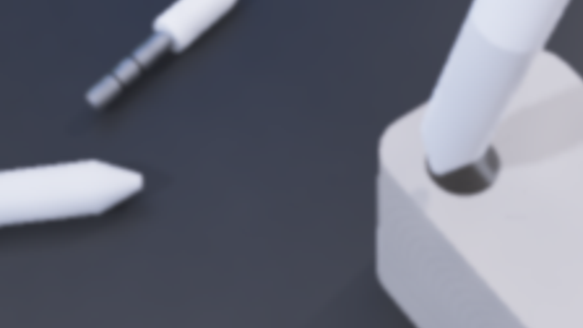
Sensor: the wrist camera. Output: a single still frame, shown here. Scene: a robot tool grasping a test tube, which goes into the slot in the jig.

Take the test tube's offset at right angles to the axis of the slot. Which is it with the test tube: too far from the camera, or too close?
Too close to the camera, 4.3 mm.
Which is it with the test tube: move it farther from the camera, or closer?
Move it farther from the camera, 4.3 mm.
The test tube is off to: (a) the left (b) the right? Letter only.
a
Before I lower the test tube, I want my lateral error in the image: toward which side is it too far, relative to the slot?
The left.
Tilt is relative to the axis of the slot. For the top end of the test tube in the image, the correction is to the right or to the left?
left
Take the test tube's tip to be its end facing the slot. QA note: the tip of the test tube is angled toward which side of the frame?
Left
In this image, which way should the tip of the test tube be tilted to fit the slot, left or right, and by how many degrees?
Right, 11 degrees
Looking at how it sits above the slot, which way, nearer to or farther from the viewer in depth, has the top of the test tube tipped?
Away from the viewer
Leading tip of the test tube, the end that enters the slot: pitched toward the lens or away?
Toward the lens
